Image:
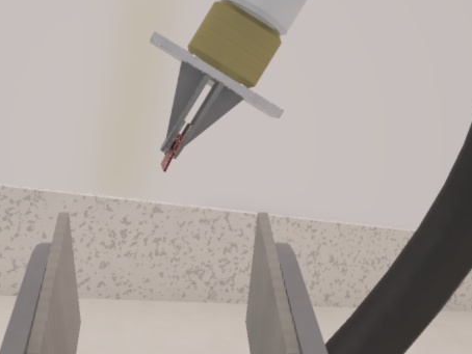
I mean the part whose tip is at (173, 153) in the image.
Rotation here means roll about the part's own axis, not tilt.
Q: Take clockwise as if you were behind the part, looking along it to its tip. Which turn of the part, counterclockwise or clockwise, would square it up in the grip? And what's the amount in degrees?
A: 5° counterclockwise

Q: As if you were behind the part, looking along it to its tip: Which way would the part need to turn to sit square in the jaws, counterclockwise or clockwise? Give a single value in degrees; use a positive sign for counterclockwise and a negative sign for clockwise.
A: 5

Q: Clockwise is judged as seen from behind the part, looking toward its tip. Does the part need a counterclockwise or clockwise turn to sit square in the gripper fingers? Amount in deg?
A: 5° counterclockwise

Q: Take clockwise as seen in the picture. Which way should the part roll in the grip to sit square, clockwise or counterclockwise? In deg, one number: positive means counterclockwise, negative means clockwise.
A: -5
